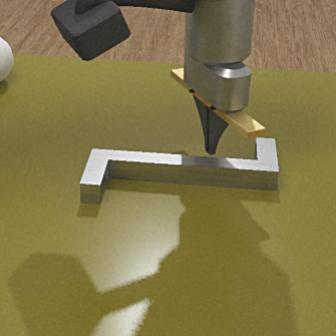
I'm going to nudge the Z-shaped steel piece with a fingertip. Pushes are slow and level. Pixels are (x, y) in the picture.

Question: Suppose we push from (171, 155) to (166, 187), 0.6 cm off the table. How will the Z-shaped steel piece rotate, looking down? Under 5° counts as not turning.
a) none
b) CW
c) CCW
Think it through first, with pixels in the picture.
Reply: In the picture, it goes mostly down.
The center of mass is at (182, 169).
The push's line passes left of the center of mass.
Pushing down, left of the center of mass, turns it counterclockwise.
Answer: c
